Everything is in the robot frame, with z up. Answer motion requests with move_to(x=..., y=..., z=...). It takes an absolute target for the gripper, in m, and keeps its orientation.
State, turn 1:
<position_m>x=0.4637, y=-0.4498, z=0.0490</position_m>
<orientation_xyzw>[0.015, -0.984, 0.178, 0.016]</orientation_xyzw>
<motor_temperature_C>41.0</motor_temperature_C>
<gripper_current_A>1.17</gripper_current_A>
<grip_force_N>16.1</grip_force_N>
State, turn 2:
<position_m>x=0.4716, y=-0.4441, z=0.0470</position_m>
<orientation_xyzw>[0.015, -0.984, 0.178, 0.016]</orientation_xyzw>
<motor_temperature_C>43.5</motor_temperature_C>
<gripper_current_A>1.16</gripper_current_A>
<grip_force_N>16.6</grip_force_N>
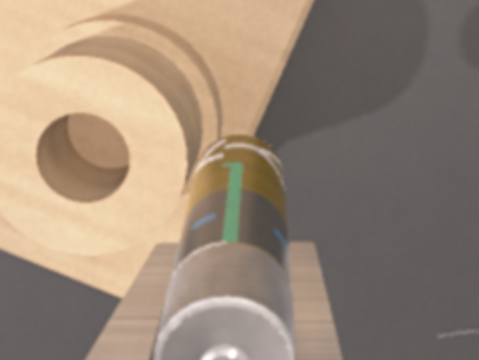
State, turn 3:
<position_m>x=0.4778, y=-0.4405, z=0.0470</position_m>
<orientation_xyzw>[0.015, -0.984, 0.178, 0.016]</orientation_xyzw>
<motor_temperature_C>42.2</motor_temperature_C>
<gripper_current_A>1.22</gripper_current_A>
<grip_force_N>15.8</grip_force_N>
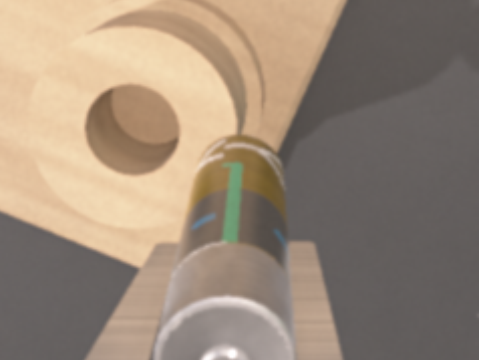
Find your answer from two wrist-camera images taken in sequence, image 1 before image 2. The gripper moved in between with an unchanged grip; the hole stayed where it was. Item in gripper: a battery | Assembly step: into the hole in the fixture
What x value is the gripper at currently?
0.4778
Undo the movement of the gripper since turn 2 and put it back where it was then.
move_to(x=0.4716, y=-0.4441, z=0.0470)
